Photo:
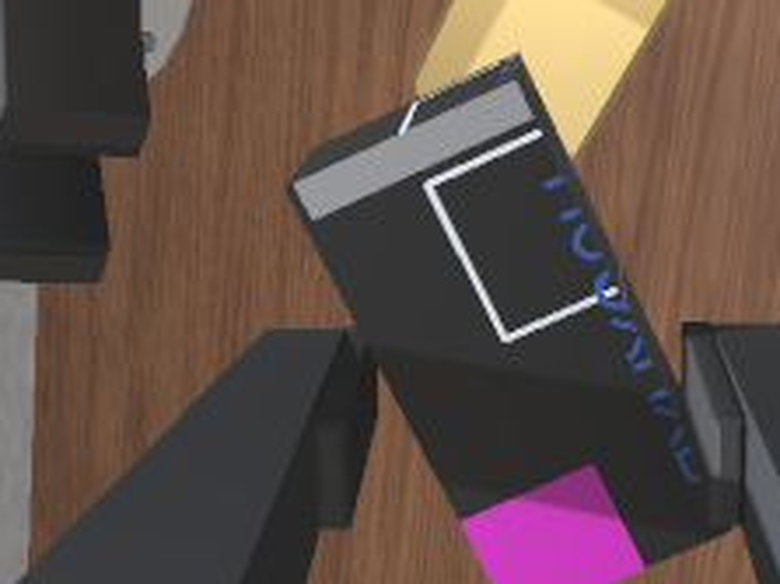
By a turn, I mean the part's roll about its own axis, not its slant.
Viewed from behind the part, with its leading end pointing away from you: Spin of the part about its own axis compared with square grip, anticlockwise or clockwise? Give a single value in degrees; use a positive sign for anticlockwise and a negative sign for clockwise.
25
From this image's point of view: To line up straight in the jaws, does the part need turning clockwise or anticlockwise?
clockwise
